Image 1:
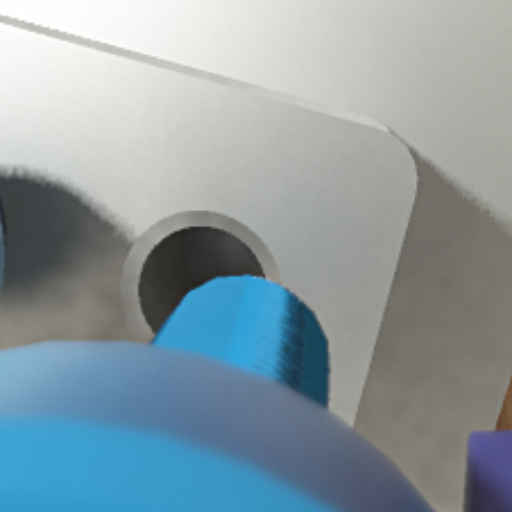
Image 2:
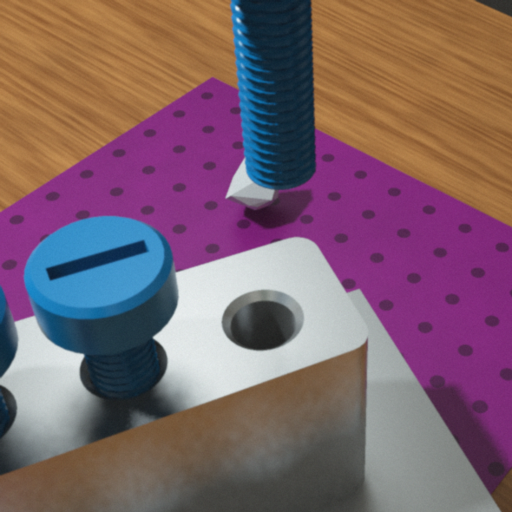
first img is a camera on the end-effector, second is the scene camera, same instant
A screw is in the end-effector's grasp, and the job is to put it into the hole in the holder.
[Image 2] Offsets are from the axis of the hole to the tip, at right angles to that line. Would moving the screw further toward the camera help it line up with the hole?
Yes

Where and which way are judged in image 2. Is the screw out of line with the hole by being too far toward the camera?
No

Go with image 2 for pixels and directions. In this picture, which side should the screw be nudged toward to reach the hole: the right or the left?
It should be nudged toward the left.

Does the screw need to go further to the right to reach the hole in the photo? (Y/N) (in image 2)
N
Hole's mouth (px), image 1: (201, 295)
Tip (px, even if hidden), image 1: (244, 360)
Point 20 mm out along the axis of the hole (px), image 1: (183, 323)
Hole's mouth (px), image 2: (262, 319)
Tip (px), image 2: (281, 168)
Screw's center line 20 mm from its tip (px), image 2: (276, 94)
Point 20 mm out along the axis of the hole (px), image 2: (258, 262)
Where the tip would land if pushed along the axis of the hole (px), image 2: (288, 302)
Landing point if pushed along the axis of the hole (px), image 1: (268, 290)
